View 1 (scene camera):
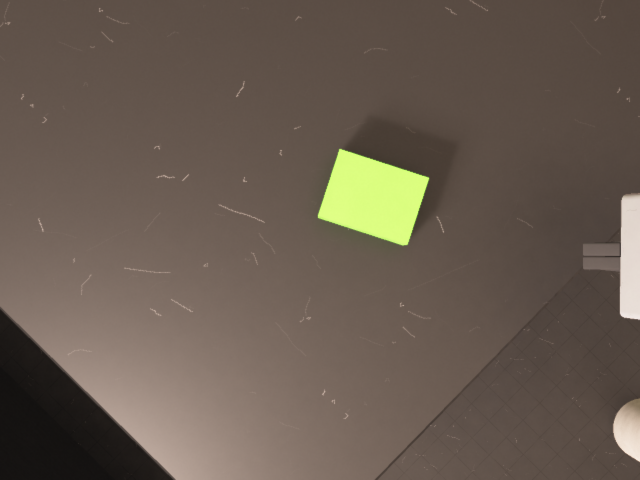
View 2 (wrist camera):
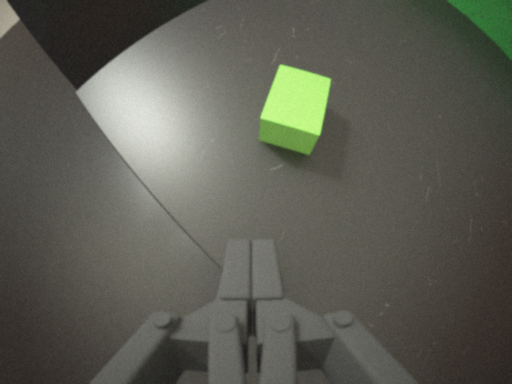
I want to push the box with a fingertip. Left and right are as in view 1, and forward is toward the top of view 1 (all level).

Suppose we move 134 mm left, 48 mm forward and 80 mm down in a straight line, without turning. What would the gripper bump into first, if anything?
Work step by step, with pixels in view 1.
Path of the gripper's tip: (592, 256) to (381, 191)
Height above the table: 120 mm to 40 mm
After 151 mm, a finger hits the box at (405, 194).
Answer: The box
